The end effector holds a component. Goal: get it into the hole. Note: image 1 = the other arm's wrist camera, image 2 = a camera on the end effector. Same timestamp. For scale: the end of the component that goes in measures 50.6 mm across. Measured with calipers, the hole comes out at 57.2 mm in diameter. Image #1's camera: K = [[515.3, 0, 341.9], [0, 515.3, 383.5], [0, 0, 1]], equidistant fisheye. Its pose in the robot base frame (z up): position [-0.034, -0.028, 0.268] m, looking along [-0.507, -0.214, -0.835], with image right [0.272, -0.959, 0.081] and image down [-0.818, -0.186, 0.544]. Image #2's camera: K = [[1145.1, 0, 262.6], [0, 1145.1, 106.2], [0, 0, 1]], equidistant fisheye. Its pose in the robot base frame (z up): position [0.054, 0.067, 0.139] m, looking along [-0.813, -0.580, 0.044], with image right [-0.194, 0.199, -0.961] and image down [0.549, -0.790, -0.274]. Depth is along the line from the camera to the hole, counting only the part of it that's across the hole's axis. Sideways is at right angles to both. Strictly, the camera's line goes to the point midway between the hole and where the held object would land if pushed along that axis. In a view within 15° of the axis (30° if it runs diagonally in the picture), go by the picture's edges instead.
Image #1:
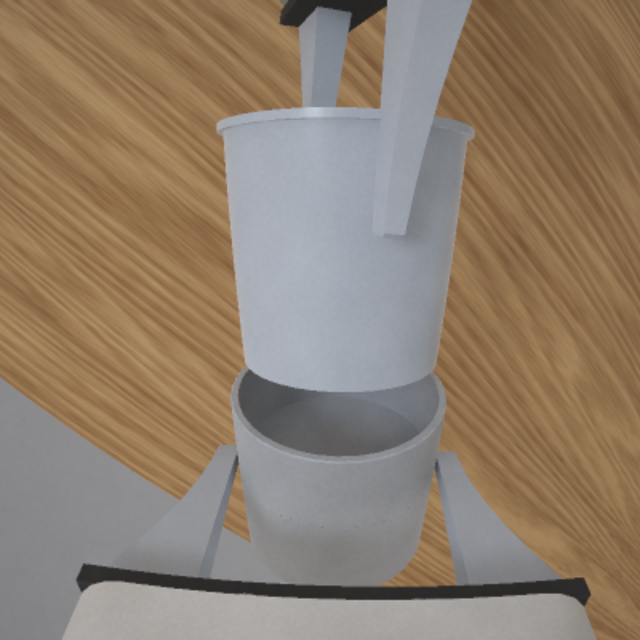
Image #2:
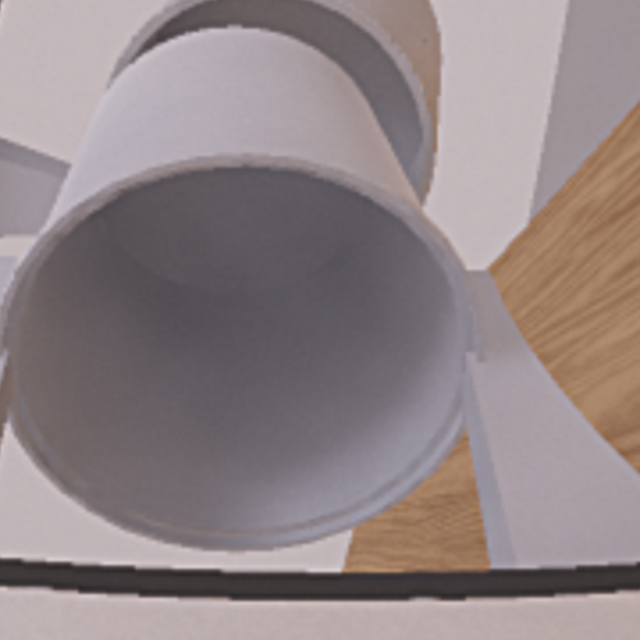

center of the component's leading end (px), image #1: [340, 354]
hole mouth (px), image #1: [338, 388]
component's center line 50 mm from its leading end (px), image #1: [344, 161]
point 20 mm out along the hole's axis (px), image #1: [340, 325]
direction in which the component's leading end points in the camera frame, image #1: [-0.02, 0.93, 0.38]
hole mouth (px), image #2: [264, 146]
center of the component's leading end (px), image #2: [233, 168]
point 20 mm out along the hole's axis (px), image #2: [244, 191]
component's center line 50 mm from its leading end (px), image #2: [239, 337]
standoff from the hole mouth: 13 mm
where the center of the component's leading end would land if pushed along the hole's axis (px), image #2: [247, 141]
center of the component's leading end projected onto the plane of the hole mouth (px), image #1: [339, 394]
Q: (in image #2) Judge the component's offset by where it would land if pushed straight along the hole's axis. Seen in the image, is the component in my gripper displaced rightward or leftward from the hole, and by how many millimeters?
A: Leftward, 3 mm
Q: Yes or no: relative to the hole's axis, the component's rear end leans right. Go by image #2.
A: yes
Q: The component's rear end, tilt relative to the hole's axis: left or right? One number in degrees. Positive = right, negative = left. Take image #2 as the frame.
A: 12
